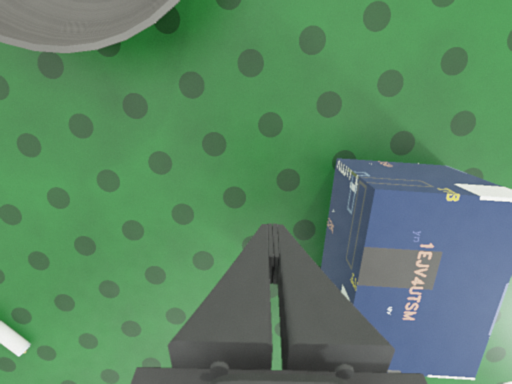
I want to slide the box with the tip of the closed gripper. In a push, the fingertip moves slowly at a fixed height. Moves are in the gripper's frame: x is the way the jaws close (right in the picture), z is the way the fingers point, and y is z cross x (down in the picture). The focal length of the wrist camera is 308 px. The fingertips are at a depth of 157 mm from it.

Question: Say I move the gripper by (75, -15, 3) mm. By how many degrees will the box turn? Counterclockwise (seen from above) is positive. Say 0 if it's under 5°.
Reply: -32

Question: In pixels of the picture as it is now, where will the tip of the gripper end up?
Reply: (425, 211)

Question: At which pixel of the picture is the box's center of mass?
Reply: (398, 258)

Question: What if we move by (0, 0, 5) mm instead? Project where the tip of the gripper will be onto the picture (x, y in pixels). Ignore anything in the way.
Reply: (271, 231)

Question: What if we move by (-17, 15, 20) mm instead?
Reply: (240, 234)

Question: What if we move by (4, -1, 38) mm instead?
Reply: (276, 197)

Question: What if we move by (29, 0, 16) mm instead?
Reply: (323, 220)

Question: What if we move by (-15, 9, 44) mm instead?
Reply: (245, 205)

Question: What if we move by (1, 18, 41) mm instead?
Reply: (270, 220)

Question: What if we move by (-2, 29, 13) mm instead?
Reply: (265, 262)
